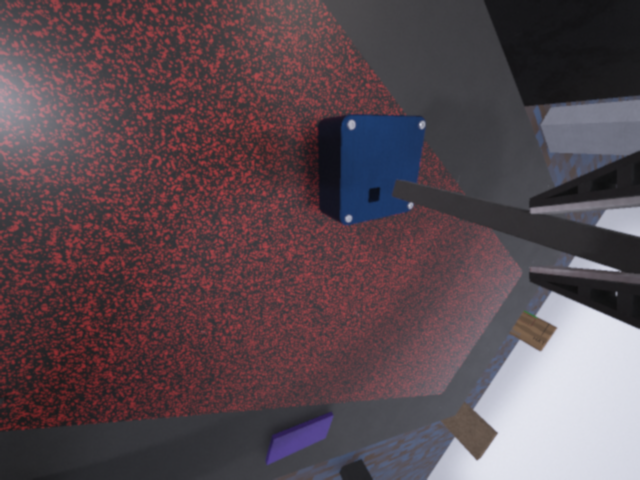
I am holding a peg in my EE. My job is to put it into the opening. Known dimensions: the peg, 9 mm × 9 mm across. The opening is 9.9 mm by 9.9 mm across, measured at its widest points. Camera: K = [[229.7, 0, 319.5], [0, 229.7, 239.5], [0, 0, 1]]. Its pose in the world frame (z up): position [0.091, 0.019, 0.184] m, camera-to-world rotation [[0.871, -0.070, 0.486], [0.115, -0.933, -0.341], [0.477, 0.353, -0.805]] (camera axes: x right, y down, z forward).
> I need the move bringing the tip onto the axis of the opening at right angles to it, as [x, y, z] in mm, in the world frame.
[9.4, -8.6, 0.0]

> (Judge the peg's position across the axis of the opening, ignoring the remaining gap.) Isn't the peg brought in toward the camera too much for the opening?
Yes

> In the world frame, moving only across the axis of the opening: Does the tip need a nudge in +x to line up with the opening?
Yes
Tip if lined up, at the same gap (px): (407, 204)
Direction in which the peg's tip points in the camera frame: [-0.48, -0.39, 0.78]

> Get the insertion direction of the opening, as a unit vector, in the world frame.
[0.00, 0.00, -1.00]
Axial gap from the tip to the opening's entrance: 28 mm
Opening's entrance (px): (374, 194)
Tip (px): (399, 188)

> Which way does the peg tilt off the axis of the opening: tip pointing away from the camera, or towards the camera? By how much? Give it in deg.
1° towards

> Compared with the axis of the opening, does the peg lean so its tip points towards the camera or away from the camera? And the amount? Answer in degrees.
1° towards

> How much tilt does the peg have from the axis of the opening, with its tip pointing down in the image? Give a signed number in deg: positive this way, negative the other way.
-2
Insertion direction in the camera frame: [-0.48, -0.35, 0.80]
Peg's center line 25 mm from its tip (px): (441, 200)
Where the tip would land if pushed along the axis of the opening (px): (365, 181)
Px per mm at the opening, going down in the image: 1.5

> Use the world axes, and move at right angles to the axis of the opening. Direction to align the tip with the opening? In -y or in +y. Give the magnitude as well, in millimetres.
9 mm -y

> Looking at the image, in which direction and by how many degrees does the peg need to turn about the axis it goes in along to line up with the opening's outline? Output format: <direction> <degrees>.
counterclockwise 11
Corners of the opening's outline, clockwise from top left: (368, 188), (380, 186), (379, 201), (367, 203)

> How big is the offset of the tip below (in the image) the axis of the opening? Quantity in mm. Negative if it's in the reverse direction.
-7

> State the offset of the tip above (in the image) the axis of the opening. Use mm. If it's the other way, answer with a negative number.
7
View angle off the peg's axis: 49°
